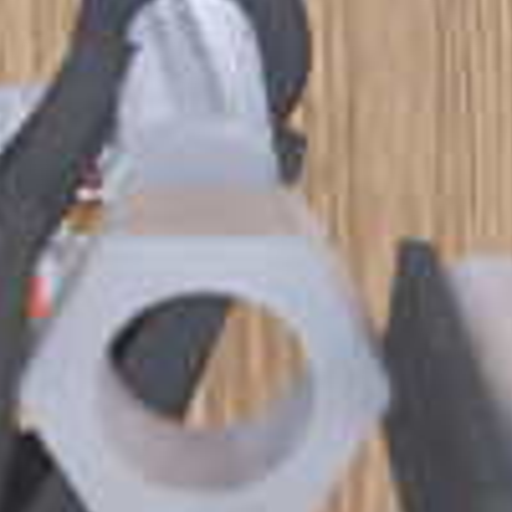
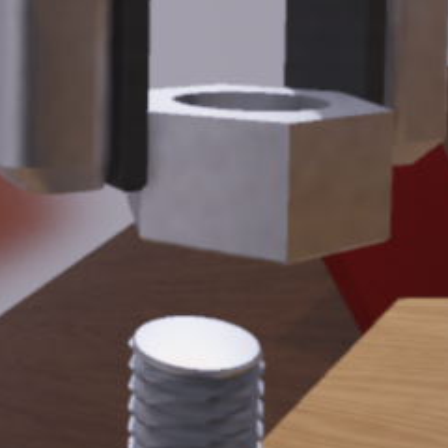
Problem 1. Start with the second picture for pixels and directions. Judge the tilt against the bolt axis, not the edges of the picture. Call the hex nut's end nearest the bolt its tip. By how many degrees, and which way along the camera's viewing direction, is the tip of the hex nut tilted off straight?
2° away from the camera
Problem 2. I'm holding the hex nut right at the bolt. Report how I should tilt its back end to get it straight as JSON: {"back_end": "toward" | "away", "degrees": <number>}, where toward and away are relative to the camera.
{"back_end": "away", "degrees": 2}
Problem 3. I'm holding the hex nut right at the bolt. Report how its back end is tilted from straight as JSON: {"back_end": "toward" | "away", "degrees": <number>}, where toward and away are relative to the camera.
{"back_end": "toward", "degrees": 2}
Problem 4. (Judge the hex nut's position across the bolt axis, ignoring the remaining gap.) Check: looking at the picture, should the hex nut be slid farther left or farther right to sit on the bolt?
Farther left
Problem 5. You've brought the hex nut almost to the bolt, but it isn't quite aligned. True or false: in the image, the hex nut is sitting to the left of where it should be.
False
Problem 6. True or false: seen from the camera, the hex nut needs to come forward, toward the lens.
False
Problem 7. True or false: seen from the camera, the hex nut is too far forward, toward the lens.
True
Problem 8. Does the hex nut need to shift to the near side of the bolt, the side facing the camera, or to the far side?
far
